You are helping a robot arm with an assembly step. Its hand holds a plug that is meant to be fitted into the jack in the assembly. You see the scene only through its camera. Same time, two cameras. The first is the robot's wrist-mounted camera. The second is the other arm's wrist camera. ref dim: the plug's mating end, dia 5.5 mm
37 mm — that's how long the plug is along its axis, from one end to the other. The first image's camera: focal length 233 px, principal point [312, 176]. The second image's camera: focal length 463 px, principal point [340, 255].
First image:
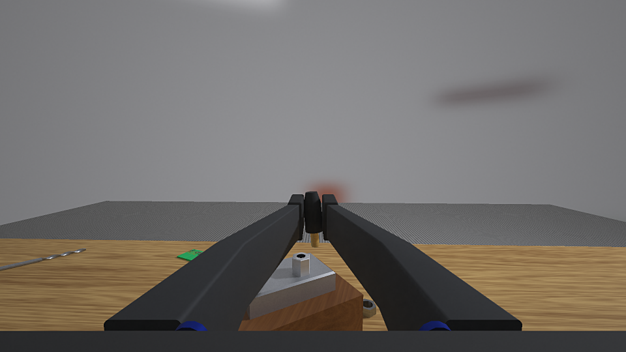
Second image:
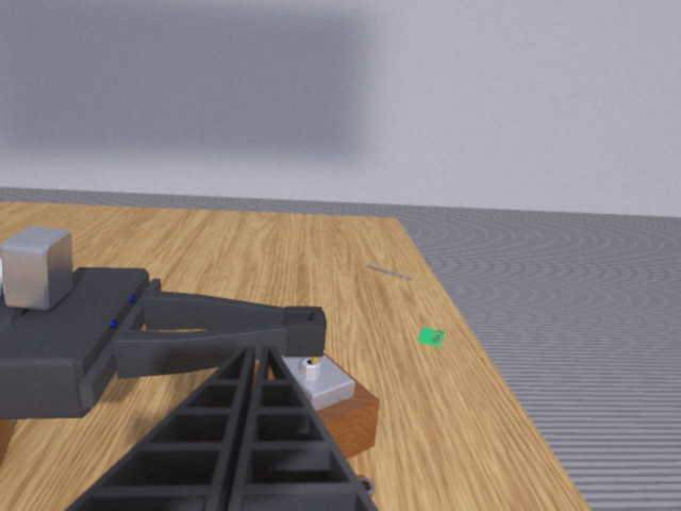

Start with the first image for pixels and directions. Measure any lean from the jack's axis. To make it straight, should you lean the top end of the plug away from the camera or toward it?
toward

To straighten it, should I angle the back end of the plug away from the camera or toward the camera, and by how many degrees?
Toward the camera, 1.8 degrees

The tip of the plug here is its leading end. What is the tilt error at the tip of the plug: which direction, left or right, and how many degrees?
Right, 4.3°

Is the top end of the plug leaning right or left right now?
Left

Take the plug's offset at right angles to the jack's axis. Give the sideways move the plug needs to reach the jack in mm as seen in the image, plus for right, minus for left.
-9.5 mm

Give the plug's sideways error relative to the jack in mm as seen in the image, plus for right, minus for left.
+9.5 mm

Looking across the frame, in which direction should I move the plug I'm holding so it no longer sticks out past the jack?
To the left.

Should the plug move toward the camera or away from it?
toward
